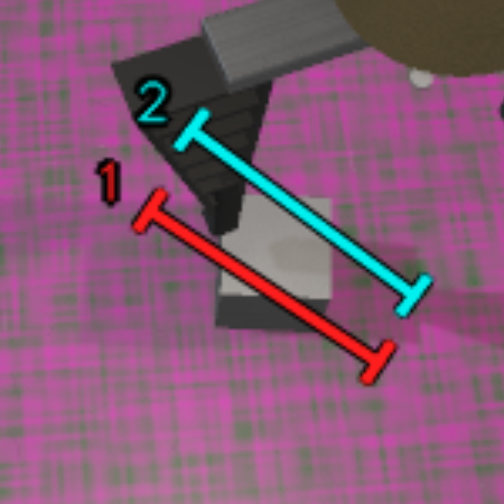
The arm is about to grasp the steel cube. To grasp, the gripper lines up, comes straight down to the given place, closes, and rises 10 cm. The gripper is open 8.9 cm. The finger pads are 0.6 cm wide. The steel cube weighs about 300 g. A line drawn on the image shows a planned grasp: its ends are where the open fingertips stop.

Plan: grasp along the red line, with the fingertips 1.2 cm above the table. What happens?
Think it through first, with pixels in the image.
Open fingertips: (149, 210) and (378, 362)
Way in: clear.
The fingers overlap it by 2.2 cm from their tips.
Width at the pads: 4.1 cm
Once gripped, the pads press on it about 15° from head-on.
Weight: about 300 g
Center of mass: (271, 264), 0.7 cm horizontally from the middle of where it's gripped
The pads can hold that.
Answer: It's held firmly, and lifts cleanly.
